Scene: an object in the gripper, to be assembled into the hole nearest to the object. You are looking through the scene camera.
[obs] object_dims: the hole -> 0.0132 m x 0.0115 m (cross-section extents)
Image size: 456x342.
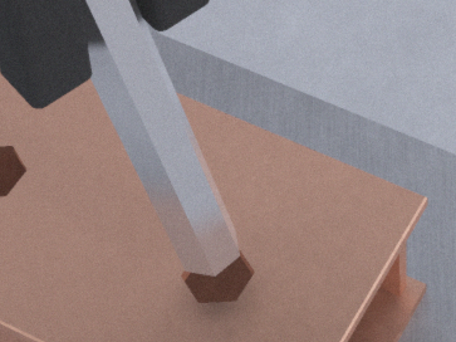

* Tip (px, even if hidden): (211, 253)
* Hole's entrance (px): (217, 274)
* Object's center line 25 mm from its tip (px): (171, 166)
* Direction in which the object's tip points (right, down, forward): [0.14, 0.65, 0.75]
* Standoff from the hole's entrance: 6.0 mm
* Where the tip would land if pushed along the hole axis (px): (215, 270)
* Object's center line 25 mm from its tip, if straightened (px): (194, 174)
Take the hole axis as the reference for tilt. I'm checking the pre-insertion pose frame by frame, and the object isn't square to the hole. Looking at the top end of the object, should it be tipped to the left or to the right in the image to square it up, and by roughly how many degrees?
To the right, about 8°
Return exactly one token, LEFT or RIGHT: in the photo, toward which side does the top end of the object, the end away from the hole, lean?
LEFT
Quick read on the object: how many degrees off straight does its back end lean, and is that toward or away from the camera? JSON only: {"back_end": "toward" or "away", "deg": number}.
{"back_end": "away", "deg": 7}
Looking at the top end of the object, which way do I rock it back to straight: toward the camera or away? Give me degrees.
Toward the camera, 7°
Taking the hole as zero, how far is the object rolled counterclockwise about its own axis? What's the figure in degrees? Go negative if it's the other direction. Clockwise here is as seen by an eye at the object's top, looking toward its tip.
-20
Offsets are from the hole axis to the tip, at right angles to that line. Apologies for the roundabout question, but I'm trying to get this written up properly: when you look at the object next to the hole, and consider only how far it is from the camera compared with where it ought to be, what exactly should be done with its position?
Move it closer to the camera
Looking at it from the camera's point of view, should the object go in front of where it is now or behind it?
front
